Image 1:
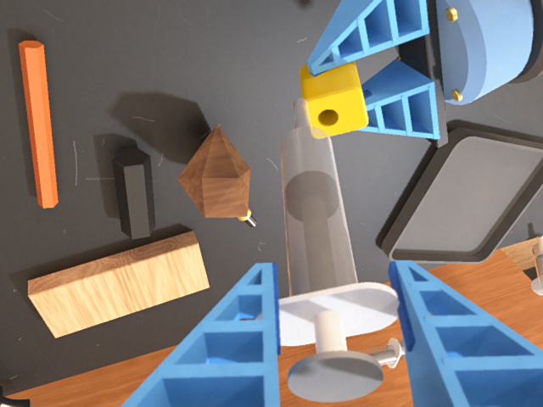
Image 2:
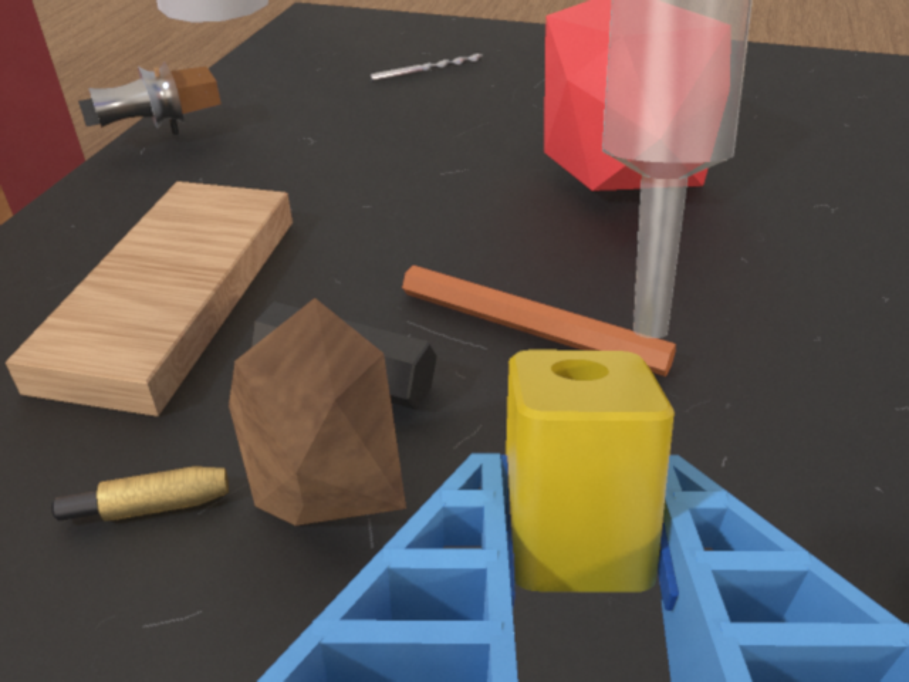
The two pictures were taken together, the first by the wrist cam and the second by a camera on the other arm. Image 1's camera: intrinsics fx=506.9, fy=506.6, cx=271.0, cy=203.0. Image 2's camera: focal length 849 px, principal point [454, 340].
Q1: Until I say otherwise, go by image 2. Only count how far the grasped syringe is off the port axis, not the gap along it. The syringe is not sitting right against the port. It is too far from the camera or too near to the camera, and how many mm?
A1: Too far from the camera, by 9.9 mm.
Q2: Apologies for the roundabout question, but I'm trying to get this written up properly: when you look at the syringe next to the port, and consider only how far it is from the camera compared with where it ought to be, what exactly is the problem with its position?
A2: It's too far from the camera
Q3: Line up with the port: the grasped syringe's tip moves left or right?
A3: left
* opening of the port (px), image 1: [328, 117]
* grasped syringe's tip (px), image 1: [300, 103]
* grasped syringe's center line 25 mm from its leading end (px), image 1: [305, 147]
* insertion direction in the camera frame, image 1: [0.00, -0.70, 0.71]
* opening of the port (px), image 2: [579, 369]
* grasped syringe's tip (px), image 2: [650, 332]
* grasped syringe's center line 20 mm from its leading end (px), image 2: [663, 190]
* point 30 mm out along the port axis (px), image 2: [594, 138]
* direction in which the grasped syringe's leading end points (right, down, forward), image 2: [0.00, 0.93, 0.37]
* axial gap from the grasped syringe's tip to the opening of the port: 2.6 mm
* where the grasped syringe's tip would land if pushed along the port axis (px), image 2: [648, 349]
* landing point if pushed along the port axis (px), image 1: [299, 99]
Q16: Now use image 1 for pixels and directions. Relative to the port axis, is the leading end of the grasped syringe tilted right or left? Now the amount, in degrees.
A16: 1 degree left
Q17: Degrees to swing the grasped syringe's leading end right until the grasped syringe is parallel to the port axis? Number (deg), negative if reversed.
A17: 1
